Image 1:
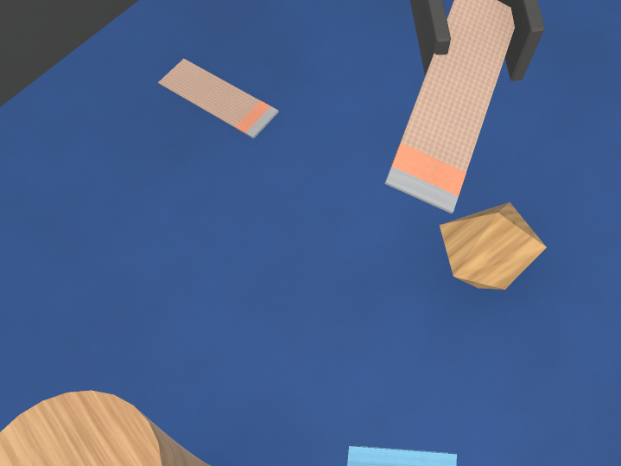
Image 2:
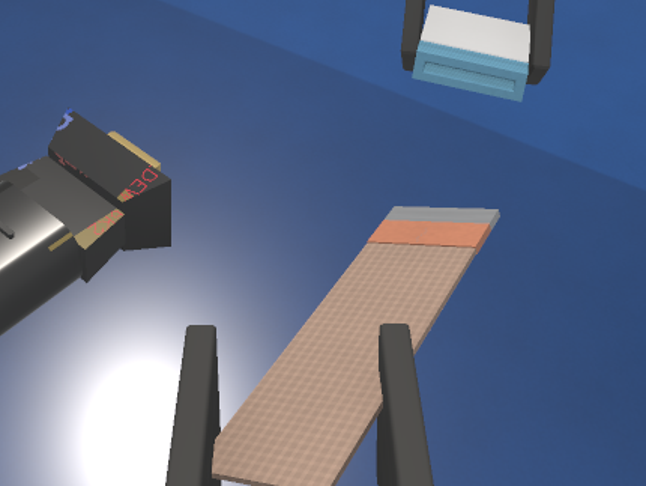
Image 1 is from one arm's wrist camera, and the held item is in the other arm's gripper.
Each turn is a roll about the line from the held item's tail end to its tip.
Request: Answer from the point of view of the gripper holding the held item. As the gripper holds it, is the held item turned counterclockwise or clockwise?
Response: counterclockwise
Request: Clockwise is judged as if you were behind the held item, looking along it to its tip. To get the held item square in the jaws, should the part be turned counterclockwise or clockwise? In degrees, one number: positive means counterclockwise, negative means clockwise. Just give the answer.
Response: -15
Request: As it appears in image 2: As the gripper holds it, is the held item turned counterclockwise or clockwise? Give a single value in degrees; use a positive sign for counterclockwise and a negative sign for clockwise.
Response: 15
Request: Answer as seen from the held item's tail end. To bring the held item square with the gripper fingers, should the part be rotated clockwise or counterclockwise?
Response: clockwise
